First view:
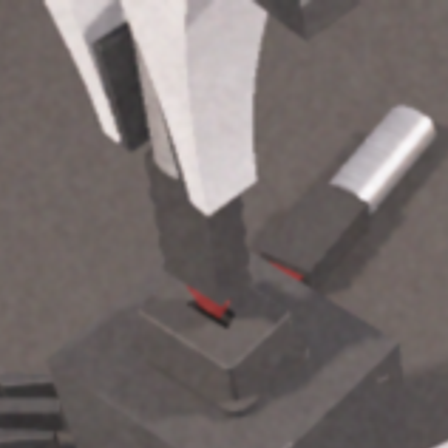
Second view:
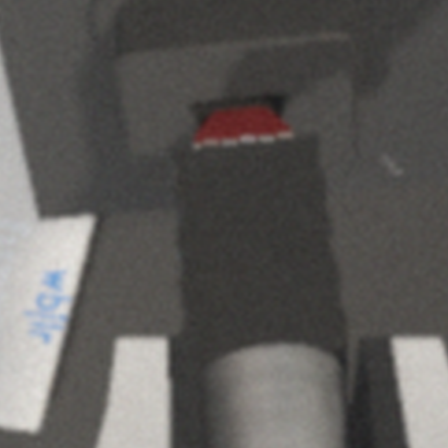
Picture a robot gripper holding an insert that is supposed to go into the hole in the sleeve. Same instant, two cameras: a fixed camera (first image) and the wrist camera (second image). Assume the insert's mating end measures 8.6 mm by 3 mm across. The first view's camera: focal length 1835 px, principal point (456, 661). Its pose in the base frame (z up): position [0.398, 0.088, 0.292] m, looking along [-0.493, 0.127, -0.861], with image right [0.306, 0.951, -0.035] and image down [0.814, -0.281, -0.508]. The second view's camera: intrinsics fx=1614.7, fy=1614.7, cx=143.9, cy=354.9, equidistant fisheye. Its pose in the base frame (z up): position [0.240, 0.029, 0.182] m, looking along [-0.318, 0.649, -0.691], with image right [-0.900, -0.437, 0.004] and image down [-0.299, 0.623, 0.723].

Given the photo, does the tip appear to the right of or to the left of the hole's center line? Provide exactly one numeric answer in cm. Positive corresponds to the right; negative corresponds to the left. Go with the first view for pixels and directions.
0.01

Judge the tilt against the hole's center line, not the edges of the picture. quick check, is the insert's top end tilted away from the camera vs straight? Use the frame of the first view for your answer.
yes

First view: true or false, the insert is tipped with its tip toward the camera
true

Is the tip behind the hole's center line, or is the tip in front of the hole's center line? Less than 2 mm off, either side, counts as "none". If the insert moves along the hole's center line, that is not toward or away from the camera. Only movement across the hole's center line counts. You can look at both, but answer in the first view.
none

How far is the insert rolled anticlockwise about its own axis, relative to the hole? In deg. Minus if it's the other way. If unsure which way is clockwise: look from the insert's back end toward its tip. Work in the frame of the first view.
-0.9
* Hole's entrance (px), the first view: (213, 310)
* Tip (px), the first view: (213, 309)
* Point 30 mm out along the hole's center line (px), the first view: (183, 172)
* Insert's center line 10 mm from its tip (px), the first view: (206, 262)
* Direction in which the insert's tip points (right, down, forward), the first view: [0.01, 0.57, 0.82]
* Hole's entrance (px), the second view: (240, 113)
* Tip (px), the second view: (239, 115)
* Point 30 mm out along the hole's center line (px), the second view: (259, 355)
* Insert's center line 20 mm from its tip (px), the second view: (258, 280)
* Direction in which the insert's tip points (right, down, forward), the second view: [-0.04, -0.77, 0.64]
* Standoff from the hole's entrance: 0.02 cm
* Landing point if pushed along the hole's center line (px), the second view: (239, 113)
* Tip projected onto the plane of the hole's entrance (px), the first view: (213, 310)
